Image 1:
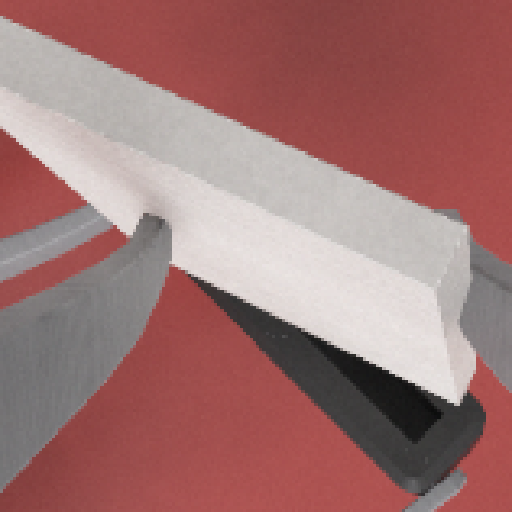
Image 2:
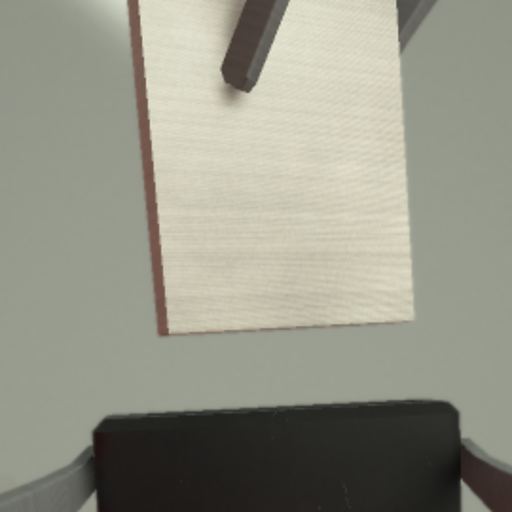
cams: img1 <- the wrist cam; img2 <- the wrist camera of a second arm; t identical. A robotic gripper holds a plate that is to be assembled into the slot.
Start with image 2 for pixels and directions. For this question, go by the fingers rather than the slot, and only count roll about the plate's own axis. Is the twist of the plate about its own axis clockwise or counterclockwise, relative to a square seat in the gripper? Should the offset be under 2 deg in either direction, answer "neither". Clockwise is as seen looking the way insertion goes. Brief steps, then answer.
Across its leading end, its midline runs from [163, 335] to [405, 322]
Square in the fingers, that would run from [204, 329] to [360, 327]
So it's rolled about 28° clockwise
Answer: clockwise

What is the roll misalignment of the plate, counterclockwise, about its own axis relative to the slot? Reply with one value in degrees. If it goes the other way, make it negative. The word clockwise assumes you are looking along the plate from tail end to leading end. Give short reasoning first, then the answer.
Across its leading end, its midline runs from [163, 335] to [405, 322]
Matched to the slot, that would run from [156, 338] to [425, 319]
So it's rolled about 18° counterclockwise
Answer: 18

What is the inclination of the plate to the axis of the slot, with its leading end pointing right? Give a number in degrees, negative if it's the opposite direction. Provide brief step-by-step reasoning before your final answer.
Leading end at [294, 328]
50 mm back along its center line: [277, 96]
If it were straight, that would be at [285, 96]
The difference has a component of 8.0 px left
At about 4.61 px/mm, that's 8.0 / 4.61 = 1.7 mm
Its tail end leans asin(1.7 / 50) = 2° that way, so its leading end points right
Answer: 2

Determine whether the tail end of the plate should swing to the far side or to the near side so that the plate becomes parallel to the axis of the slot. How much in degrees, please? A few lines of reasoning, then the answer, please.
If it were straight, the plate would be seen about 93° from end-on
It's seen about 93° from end-on
Its tail end leans 93 - 93 = 0°
Answer: 0 deg
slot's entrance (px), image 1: [308, 311]
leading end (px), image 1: [305, 308]
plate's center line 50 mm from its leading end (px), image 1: [253, 239]
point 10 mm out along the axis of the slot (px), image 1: [302, 302]
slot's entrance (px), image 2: [285, 407]
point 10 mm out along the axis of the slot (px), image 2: [283, 363]
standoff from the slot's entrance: 17.7 mm
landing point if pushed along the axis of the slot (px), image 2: [297, 407]
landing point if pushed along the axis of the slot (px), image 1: [316, 323]

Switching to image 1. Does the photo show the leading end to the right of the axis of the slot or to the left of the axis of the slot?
right

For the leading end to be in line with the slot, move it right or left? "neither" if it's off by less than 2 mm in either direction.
neither

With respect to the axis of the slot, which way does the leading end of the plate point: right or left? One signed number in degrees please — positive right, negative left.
1
